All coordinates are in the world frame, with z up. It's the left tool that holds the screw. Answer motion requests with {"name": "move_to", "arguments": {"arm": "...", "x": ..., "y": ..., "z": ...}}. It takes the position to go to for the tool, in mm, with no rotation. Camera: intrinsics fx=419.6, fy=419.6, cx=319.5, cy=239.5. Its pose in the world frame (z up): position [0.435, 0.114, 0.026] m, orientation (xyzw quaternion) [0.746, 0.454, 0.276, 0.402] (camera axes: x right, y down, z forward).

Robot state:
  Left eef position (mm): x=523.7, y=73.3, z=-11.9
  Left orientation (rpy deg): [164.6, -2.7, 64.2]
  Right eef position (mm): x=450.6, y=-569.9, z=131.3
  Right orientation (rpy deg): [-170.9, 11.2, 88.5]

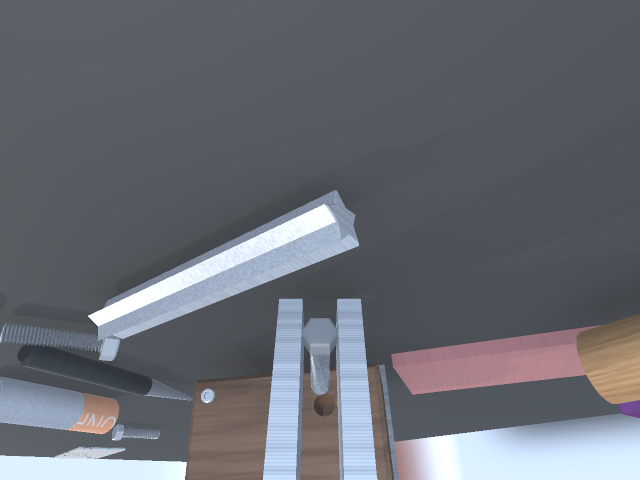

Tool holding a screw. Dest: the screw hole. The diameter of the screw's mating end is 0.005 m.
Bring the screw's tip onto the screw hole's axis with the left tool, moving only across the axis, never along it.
{"name": "move_to", "arguments": {"arm": "left", "x": 523.5, "y": 72.6, "z": -9.1}}
